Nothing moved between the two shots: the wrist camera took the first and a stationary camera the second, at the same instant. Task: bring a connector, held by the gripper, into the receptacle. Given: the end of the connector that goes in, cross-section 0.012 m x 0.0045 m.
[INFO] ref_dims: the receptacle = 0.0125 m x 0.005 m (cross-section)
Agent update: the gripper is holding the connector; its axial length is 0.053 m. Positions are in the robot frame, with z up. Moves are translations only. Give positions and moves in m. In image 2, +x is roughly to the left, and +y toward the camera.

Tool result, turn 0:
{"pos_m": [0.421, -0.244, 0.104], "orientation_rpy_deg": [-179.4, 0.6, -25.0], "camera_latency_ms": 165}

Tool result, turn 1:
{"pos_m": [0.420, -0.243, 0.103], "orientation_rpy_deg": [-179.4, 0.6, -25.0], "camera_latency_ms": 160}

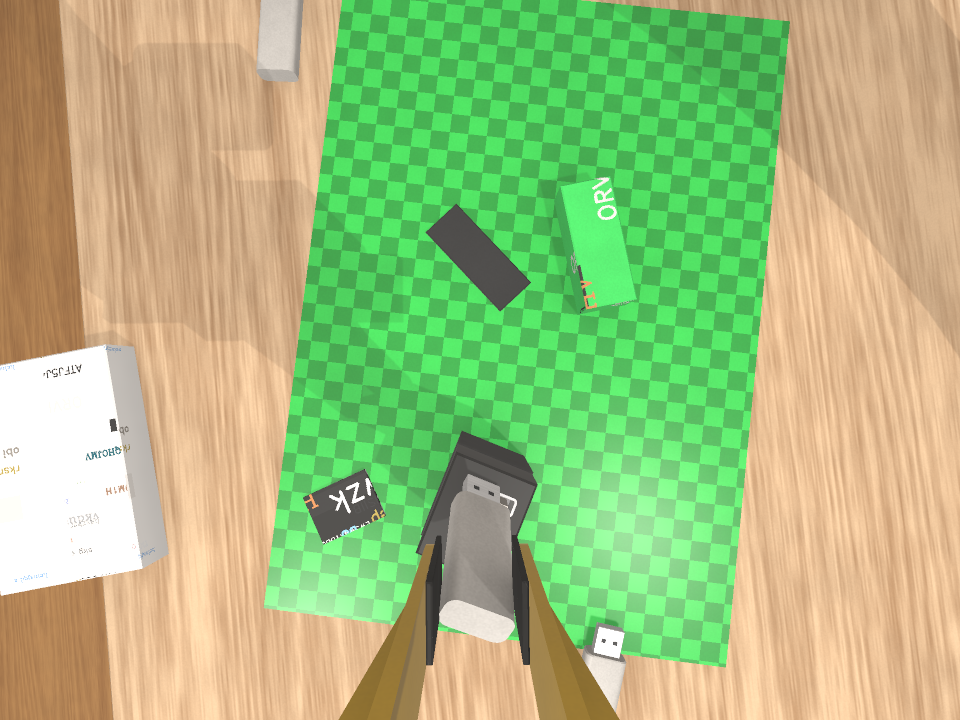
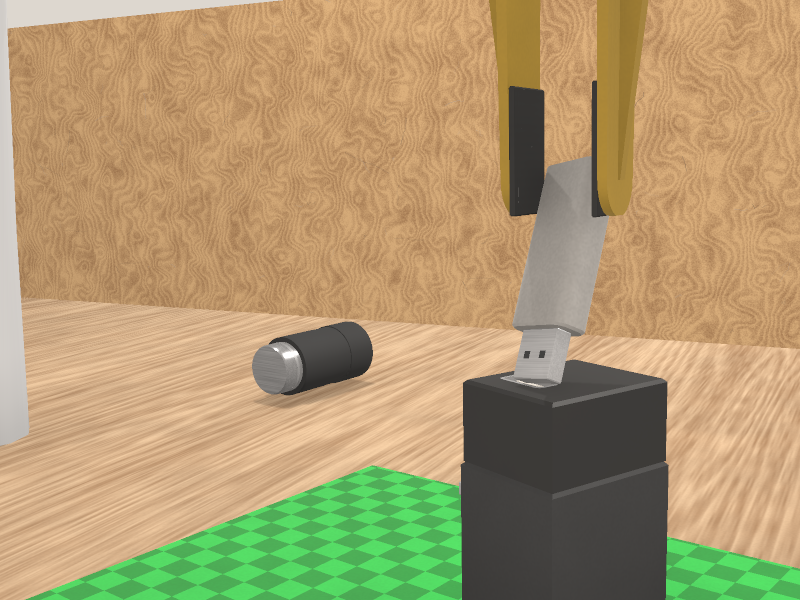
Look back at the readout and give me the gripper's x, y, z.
[0.420, -0.243, 0.103]

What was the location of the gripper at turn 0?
[0.421, -0.244, 0.104]
